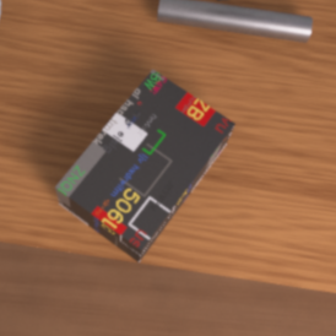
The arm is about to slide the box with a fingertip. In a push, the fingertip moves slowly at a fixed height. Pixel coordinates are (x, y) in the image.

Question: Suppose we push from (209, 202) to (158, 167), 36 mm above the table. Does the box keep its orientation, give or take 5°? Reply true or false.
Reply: true

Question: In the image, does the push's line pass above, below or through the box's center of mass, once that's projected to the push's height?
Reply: Through it

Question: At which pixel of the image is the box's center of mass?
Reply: (145, 164)
